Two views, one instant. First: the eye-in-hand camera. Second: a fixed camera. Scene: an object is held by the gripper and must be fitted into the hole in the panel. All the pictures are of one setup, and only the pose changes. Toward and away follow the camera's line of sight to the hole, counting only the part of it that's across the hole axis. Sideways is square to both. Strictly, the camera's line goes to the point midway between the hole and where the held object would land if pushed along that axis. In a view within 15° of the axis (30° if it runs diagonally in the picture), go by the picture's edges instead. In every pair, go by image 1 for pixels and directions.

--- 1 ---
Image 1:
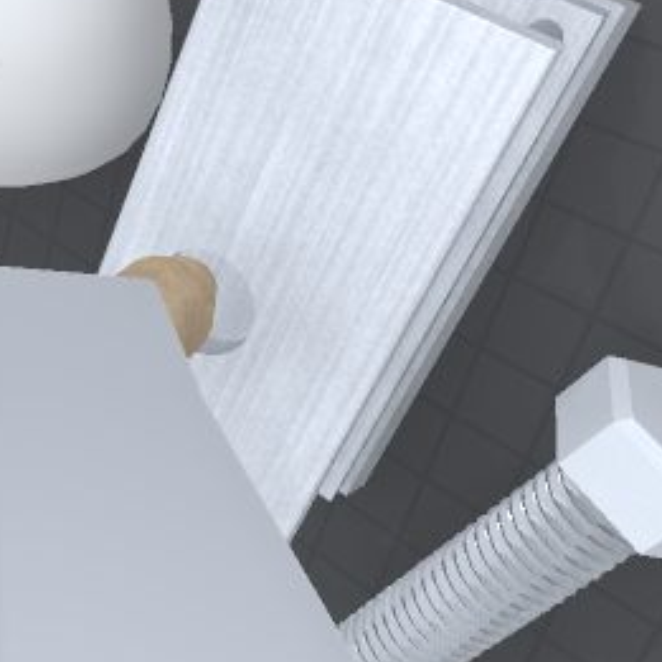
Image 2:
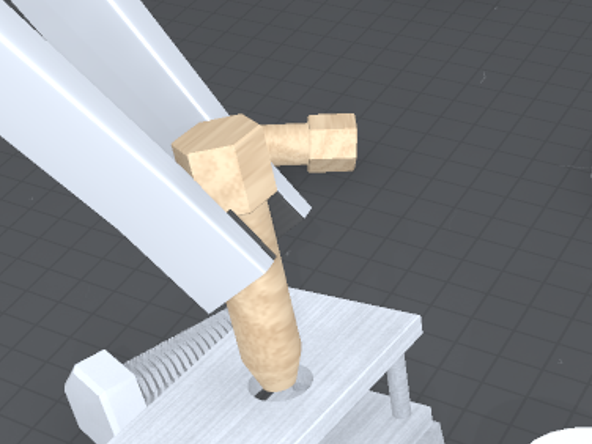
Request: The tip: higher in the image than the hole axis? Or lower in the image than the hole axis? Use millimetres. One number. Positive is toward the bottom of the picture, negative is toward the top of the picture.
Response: -3
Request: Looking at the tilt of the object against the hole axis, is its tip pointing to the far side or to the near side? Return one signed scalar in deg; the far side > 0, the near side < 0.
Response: +1.6
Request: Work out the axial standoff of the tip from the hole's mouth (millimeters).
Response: 3 mm

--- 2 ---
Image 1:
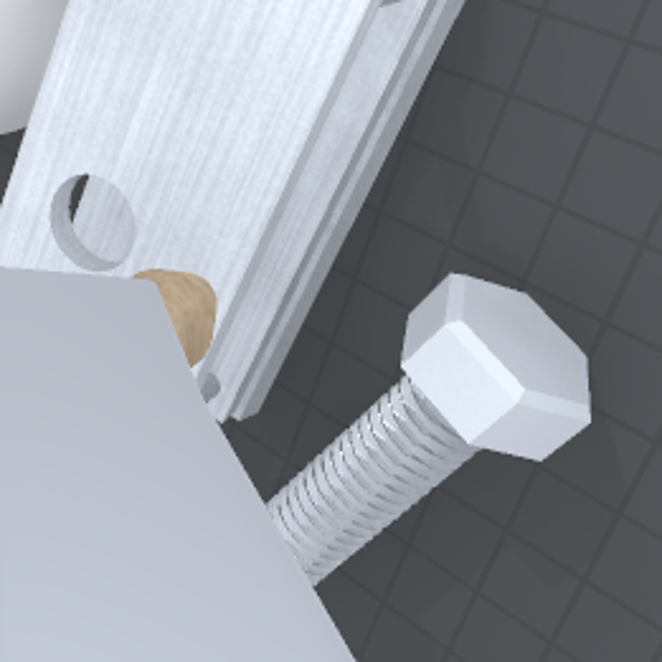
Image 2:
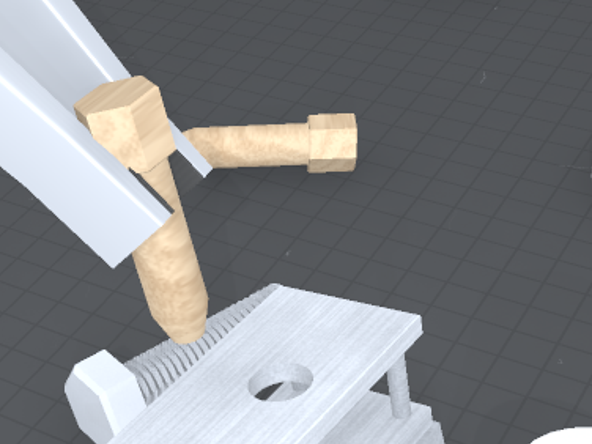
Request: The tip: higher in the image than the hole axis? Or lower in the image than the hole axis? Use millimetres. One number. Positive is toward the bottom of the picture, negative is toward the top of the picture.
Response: +17
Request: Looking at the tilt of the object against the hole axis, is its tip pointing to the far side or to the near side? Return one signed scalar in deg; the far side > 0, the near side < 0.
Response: +3.0
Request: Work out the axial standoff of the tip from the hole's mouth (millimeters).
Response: 11 mm

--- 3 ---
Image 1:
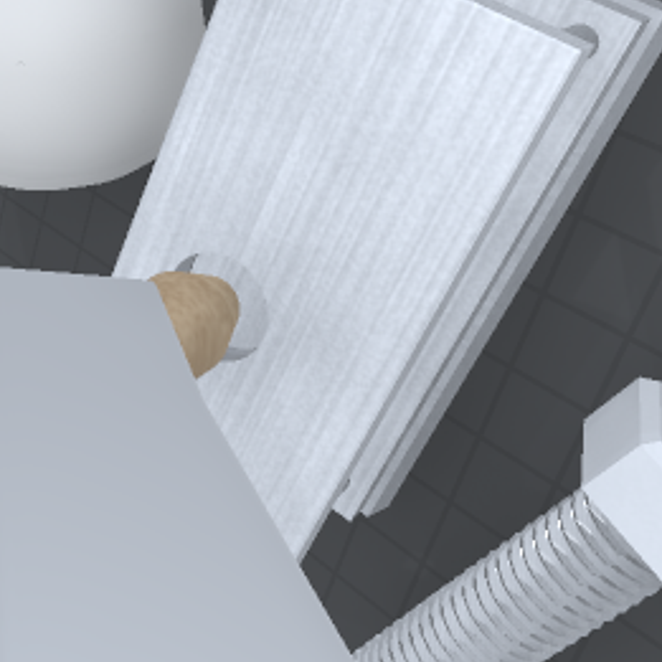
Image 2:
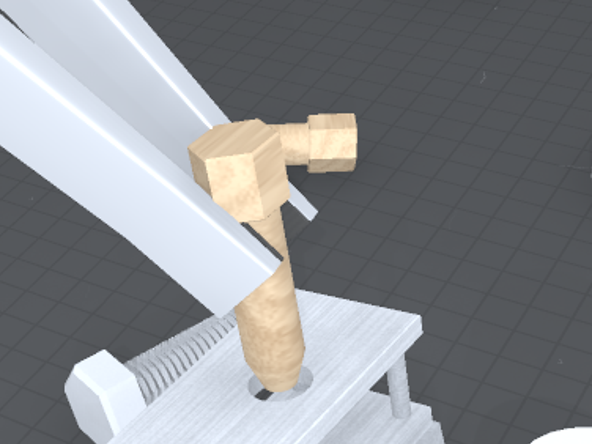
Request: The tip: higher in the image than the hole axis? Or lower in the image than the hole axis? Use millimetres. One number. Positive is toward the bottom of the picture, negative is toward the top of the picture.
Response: -1
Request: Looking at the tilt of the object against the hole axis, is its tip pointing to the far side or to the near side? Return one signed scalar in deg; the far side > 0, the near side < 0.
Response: +0.2
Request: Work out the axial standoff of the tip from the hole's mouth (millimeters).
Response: 0 mm

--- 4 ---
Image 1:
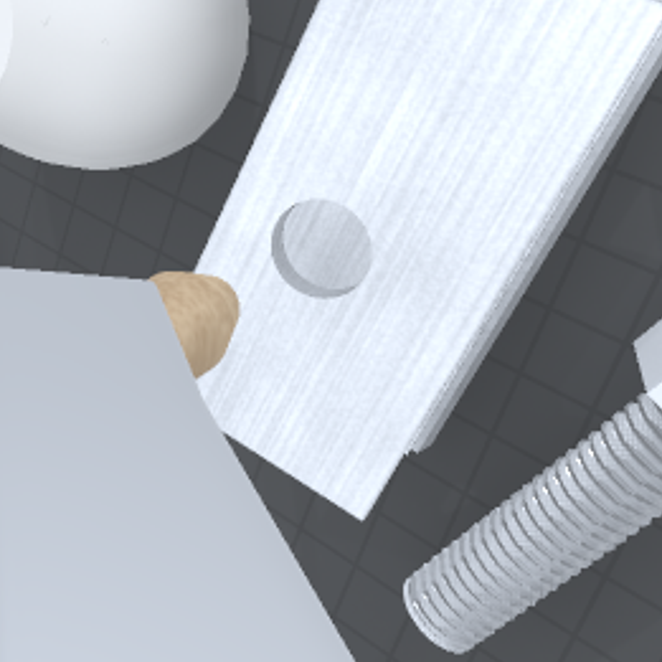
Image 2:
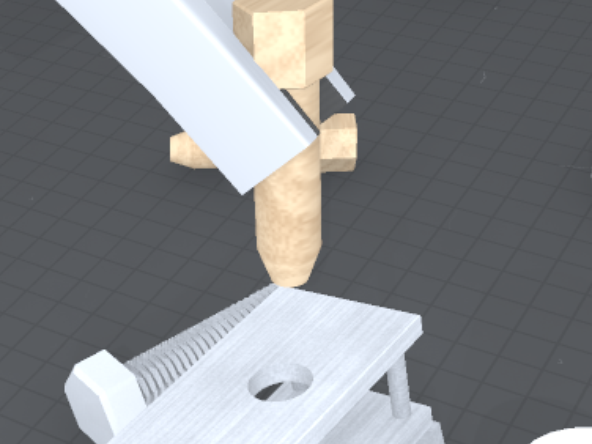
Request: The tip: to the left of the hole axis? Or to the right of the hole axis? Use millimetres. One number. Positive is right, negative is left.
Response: -6
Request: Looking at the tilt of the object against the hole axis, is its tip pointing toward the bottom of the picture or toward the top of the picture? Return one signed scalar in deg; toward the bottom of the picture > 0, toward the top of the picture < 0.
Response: -2.7
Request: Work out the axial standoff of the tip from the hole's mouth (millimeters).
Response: 29 mm

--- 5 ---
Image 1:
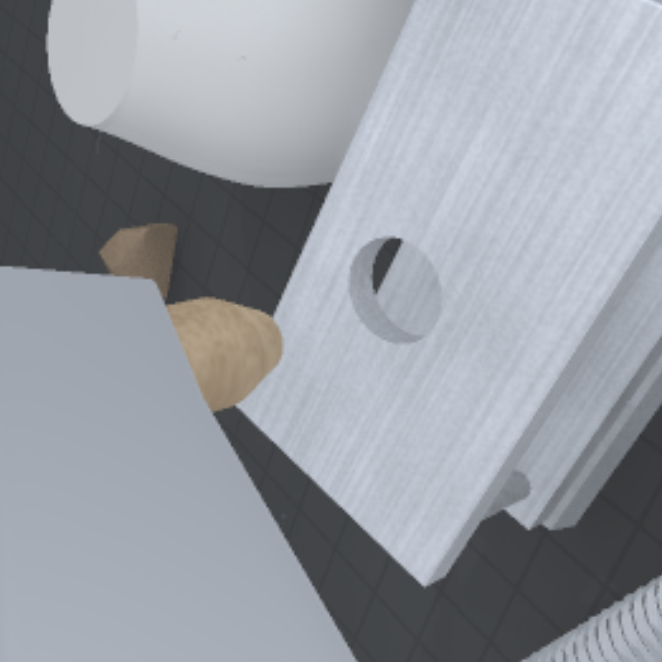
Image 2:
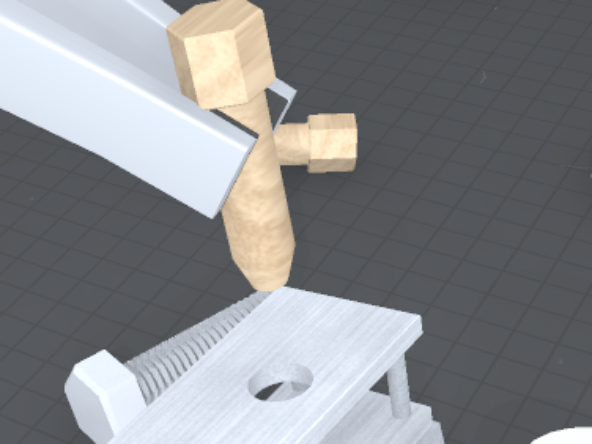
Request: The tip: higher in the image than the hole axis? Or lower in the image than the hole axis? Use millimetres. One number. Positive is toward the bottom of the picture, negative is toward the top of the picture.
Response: +1
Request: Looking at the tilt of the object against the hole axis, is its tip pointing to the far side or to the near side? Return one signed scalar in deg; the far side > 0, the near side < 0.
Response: +1.7
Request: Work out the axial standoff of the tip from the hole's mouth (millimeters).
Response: 28 mm
